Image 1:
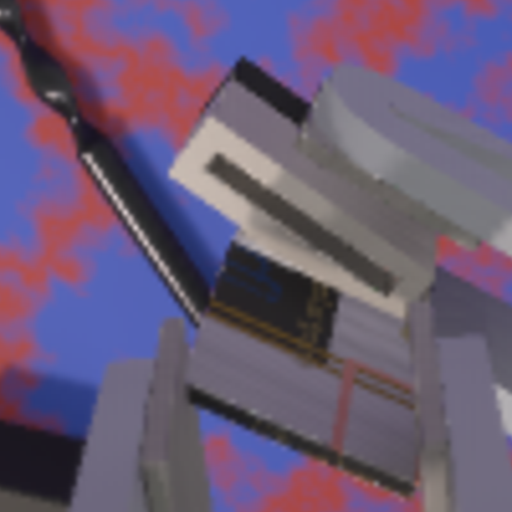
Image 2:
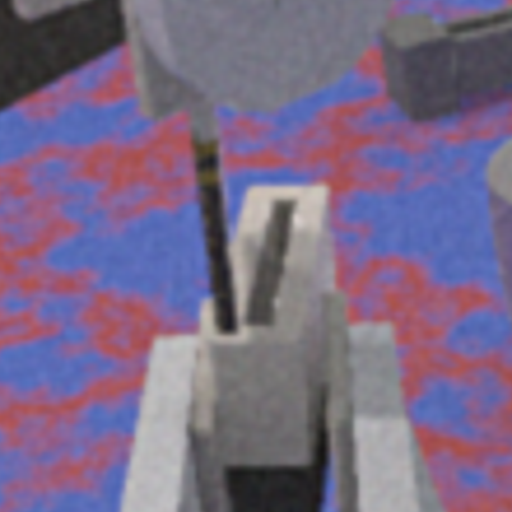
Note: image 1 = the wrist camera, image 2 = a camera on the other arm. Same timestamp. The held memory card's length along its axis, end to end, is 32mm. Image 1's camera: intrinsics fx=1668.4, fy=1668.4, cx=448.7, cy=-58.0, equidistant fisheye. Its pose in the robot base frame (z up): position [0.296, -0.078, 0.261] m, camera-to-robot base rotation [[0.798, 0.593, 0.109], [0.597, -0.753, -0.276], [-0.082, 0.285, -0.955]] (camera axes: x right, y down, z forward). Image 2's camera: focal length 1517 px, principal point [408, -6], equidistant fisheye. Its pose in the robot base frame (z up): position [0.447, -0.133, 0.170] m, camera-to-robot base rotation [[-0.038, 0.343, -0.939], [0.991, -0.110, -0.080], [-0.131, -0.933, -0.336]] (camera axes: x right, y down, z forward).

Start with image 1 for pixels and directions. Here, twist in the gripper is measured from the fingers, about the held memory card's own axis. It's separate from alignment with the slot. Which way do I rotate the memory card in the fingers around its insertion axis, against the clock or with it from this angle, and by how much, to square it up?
Against the clock, 29.6°
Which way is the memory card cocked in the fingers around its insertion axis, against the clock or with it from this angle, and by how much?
With the clock, 29.6°
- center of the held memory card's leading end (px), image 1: [329, 293]
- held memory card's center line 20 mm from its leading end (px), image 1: [310, 380]
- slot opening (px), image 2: [271, 257]
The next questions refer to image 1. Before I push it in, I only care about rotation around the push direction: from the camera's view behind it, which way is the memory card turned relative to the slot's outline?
Counterclockwise
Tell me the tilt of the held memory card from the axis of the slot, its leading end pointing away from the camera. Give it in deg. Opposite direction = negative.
-0.3
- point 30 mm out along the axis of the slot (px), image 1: [264, 349]
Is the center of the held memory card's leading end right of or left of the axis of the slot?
right
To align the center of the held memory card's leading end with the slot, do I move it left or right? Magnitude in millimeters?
4.8 mm left
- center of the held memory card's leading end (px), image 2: [222, 266]
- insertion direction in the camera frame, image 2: [0.05, 0.94, 0.34]
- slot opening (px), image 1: [301, 226]
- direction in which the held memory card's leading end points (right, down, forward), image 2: [0.05, 0.93, 0.35]
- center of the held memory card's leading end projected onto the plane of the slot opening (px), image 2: [225, 292]
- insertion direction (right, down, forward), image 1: [0.03, -0.22, 0.97]
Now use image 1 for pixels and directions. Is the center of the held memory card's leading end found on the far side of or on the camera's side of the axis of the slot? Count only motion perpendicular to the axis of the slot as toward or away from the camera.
far side
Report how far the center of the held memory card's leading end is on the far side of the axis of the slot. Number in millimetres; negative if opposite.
5.7
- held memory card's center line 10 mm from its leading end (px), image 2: [211, 170]
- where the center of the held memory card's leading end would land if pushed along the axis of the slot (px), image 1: [331, 283]
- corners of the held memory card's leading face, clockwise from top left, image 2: [207, 207], [228, 204], [241, 334], [216, 337]
